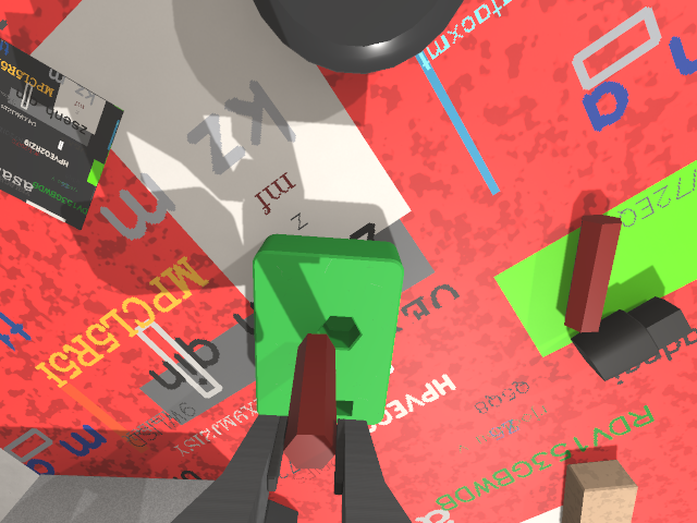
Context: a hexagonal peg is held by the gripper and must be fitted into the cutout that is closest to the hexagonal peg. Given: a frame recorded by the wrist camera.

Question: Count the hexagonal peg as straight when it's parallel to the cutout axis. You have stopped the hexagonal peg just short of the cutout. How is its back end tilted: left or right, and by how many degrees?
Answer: Right, 2.5°

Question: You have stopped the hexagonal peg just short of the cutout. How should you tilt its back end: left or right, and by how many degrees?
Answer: Left, 2.5°

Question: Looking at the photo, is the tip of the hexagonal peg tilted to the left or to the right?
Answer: To the left.

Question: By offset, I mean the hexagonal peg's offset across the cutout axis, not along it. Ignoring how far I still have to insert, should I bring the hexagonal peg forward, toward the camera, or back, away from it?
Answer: I should bring it forward.

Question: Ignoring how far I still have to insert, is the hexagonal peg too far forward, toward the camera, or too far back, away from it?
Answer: It's too far back.

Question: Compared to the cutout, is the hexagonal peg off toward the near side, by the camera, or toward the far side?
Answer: Toward the far side, 3.5 mm.

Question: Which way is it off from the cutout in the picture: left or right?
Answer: Left

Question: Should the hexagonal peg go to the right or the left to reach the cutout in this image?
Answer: The right

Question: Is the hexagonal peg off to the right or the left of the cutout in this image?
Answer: The left
